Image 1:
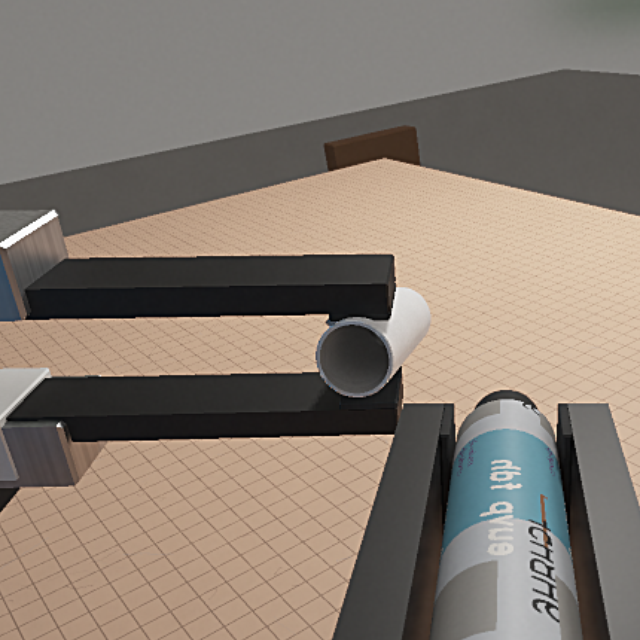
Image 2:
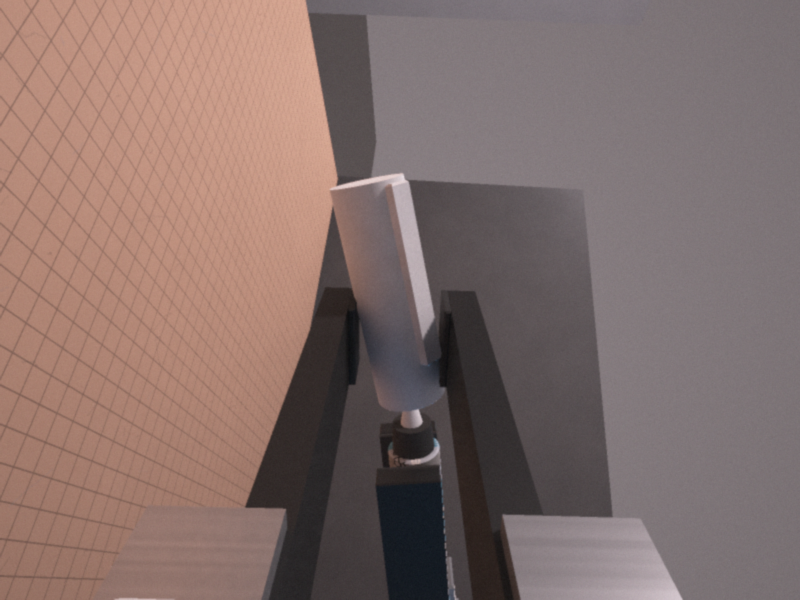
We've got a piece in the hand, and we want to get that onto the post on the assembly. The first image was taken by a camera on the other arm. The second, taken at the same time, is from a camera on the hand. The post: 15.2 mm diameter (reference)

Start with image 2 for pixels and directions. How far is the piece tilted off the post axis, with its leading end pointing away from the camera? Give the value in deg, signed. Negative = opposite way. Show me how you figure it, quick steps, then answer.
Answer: Leading end at (411, 394)
50 mm back along its center line: (373, 213)
If it were straight, that would be at (396, 212)
The difference has a component of 2.5 px farther from the camera
At about 0.8 px/mm, that's 2.5 / 0.8 = 3.1 mm
Its back end leans asin(3.1 / 50) = 4° that way, so its leading end points closer to the camera
Answer: -4

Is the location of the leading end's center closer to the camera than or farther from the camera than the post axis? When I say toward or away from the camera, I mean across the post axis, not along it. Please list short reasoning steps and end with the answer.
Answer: Image 2: leading end at (411, 394), post at (410, 405)
Image 1: leading end at (354, 359), post at (506, 408)
Let g be the gap along the axis, d the offset away from image 2's camera, and s the offset to the right in image 2
s ≈ 0.8 mm
In image 2 it looks 2.7 mm out along the axis: 0.85 g + 0.52 d = 2.7
In image 1 it looks -34.9 mm across the axis (right is positive): 1.0 d + 0.04 s = -34.9
Solving: g = 24.5 mm, d = -34.9 mm
Answer: closer

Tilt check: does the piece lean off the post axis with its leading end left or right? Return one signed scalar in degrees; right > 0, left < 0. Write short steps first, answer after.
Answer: Leading end at (411, 394)
50 mm back along its center line: (373, 213)
If it were straight, that would be at (396, 212)
The difference has a component of 23.6 px left
At about 4.12 px/mm, that's 23.6 / 4.12 = 5.7 mm
Its back end leans asin(5.7 / 50) = 7° that way, so its leading end points right
Answer: 7
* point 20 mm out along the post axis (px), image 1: (506, 374)
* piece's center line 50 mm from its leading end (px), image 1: (395, 322)
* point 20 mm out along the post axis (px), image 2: (405, 353)
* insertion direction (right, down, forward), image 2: [0.08, 0.93, 0.35]
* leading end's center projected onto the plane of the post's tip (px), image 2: (417, 469)
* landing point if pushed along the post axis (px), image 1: (333, 399)
